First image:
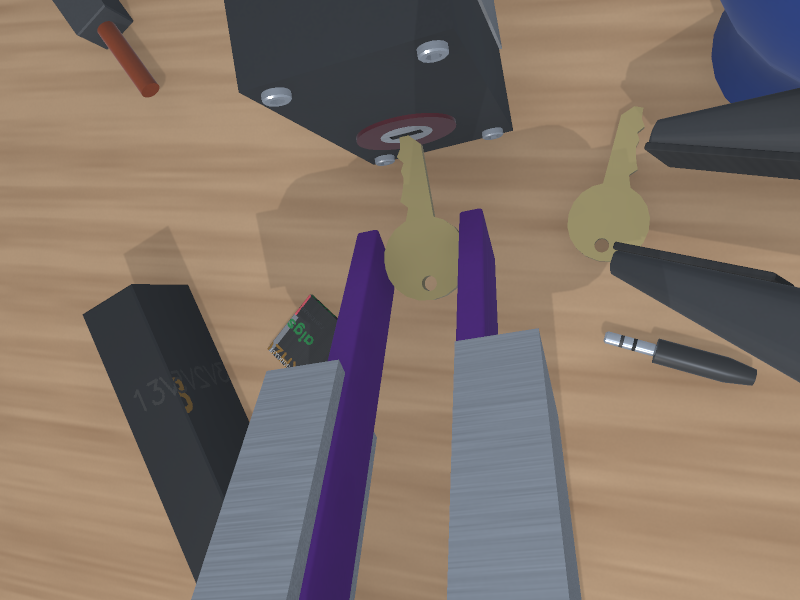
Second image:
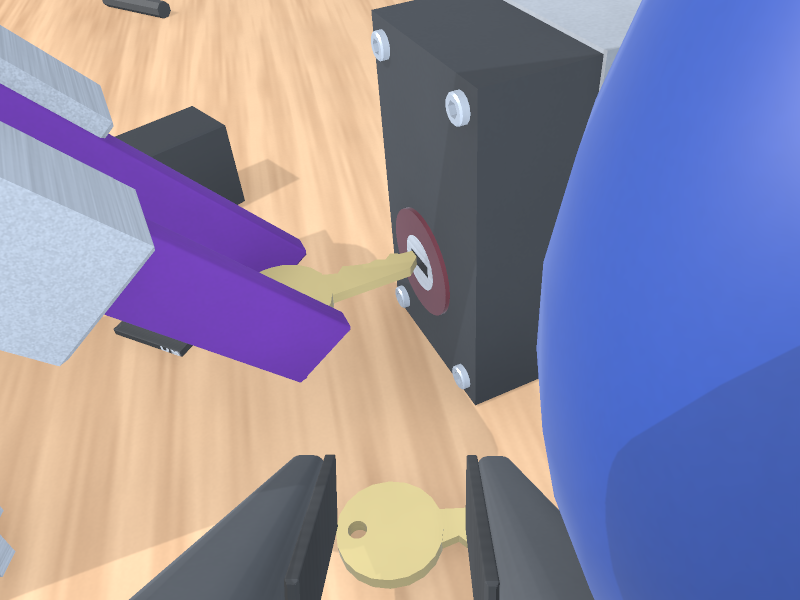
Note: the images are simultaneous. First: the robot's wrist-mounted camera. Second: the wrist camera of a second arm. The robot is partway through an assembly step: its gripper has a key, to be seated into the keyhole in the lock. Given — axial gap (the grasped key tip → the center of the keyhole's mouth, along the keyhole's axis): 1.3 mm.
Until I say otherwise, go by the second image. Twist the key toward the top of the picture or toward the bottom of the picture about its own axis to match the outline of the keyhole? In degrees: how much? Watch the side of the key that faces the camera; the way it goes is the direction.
up, 3°
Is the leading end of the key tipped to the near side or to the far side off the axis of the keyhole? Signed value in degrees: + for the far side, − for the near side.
0
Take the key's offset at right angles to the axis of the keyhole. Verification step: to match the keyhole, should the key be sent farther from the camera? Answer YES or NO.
YES
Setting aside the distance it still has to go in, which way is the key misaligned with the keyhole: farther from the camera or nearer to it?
Nearer
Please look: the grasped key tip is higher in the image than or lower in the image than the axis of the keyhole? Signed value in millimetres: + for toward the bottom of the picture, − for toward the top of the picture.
-1.5
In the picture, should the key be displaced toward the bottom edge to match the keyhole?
Yes
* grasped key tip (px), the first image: [405, 137]
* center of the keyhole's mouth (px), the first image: [406, 134]
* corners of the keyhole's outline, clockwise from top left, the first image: [389, 137], [420, 129], [423, 132], [392, 139]
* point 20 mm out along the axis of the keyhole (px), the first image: [418, 207]
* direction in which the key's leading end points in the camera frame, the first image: [-0.17, -0.98, 0.04]
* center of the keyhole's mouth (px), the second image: [419, 262]
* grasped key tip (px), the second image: [414, 257]
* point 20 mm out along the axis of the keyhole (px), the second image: [342, 289]
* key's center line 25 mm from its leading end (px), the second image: [316, 291]
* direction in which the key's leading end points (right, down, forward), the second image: [0.90, -0.33, 0.29]
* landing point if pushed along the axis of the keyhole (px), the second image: [419, 256]
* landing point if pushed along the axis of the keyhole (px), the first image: [404, 132]
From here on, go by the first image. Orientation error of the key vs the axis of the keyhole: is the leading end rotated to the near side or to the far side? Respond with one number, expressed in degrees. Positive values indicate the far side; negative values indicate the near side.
0
